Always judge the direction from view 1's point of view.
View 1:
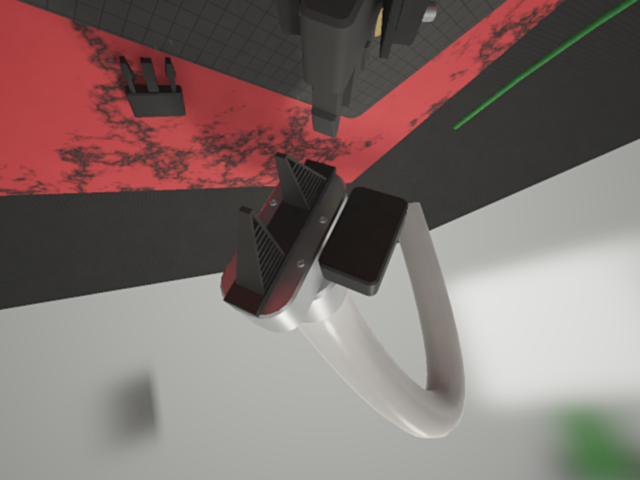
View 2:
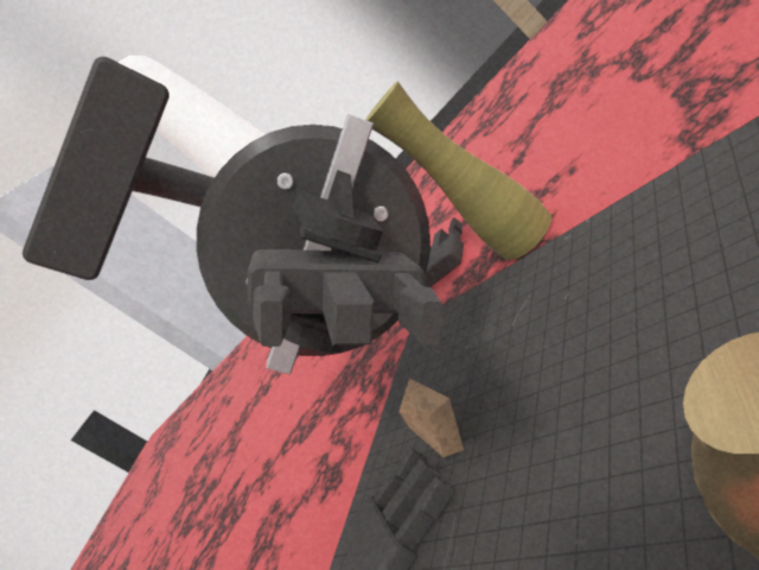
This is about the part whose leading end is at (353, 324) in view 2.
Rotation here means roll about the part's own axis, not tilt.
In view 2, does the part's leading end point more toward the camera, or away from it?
toward
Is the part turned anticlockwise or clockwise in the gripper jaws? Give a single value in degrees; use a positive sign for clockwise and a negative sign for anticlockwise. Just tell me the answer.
16.6
